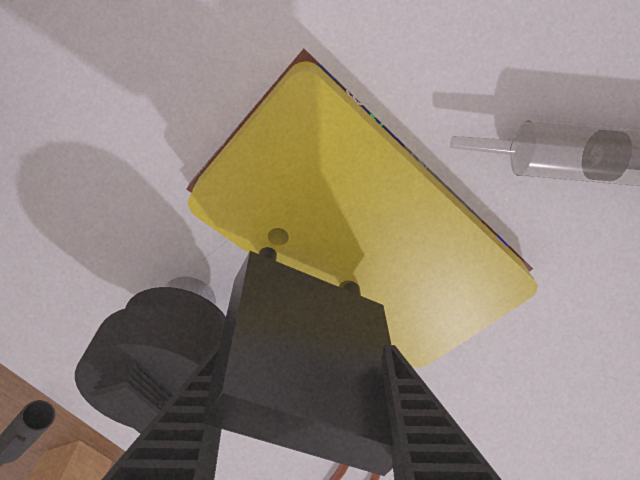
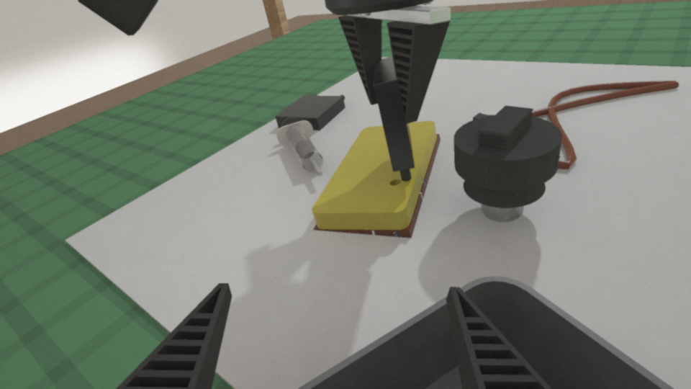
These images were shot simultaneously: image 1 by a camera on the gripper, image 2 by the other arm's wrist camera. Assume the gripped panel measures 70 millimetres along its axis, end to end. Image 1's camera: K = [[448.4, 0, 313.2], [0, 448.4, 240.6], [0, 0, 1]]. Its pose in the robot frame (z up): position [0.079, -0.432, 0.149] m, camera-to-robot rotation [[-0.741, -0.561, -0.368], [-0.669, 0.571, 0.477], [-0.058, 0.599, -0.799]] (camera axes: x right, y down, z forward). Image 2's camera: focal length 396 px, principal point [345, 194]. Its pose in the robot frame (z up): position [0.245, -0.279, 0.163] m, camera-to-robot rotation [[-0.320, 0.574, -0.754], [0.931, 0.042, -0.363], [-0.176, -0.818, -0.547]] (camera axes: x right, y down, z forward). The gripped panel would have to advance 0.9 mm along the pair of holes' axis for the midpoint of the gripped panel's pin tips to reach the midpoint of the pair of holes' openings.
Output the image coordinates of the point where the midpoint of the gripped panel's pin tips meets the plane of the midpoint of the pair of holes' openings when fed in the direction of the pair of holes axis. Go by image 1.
[310, 269]

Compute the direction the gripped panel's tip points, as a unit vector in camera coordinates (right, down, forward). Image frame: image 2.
[0.25, 0.82, 0.51]

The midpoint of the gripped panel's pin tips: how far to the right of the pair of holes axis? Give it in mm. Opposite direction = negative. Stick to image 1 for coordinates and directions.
-1.5

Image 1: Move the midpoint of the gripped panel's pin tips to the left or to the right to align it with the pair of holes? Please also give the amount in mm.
Right, 1.5 mm

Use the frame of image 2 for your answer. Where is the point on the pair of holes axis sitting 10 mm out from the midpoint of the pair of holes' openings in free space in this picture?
[398, 156]

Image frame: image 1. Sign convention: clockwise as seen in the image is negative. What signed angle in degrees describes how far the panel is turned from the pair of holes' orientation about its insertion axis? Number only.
15

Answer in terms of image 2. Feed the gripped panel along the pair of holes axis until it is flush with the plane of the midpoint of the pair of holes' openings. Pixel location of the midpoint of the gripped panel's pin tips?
[405, 167]

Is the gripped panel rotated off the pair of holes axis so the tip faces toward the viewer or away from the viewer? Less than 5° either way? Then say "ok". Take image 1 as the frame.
ok

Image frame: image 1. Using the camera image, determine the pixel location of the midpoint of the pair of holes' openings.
[314, 263]

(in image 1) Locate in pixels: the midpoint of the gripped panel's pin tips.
[310, 271]

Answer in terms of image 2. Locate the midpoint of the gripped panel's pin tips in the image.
[405, 166]

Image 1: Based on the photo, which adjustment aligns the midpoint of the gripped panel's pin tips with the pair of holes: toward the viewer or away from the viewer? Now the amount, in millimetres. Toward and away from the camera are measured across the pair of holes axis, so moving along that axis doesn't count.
Toward, 3.1 mm

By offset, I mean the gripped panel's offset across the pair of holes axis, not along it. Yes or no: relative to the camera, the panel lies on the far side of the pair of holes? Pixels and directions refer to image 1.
Yes

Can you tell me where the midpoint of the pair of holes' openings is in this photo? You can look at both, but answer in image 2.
[400, 168]

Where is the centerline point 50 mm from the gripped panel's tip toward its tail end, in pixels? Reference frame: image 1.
[310, 376]

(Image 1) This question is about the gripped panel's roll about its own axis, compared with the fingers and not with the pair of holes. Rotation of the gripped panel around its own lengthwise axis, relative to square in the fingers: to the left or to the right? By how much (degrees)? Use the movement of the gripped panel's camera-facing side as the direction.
Right, 26°

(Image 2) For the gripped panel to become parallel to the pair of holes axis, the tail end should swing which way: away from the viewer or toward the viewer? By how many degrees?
0°
